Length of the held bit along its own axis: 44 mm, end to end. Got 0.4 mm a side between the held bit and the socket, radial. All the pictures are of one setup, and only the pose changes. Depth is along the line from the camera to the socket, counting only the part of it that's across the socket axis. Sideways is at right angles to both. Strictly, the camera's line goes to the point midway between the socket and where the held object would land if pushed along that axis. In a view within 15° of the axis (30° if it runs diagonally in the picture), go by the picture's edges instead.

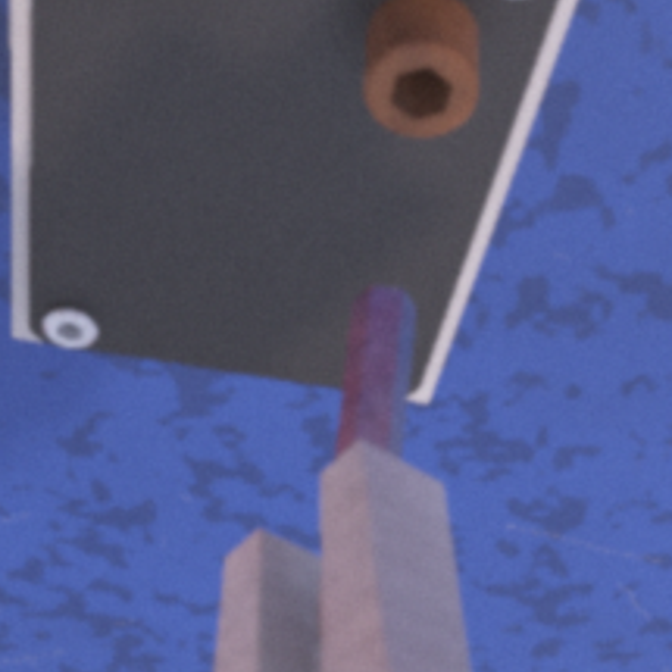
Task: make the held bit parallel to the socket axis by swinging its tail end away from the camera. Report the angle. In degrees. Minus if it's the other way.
-6.4

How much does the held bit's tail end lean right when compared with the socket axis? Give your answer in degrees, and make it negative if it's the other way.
-3.5

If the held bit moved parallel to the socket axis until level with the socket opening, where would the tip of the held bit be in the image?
(391, 88)

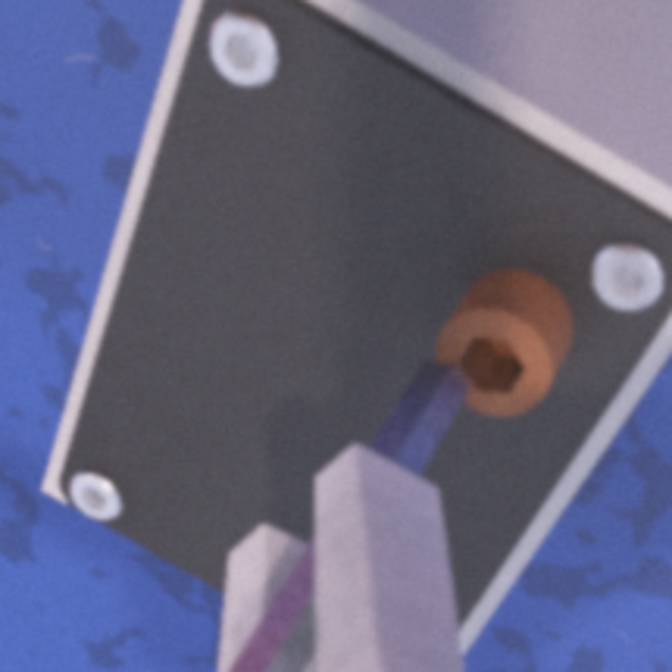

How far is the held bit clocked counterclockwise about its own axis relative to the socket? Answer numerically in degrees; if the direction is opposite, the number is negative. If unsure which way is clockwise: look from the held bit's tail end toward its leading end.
-1.4

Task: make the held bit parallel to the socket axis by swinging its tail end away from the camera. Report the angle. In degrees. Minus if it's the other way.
-3.6

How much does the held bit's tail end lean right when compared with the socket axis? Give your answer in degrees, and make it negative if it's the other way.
-0.2

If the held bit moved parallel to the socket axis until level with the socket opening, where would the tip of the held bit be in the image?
(452, 367)
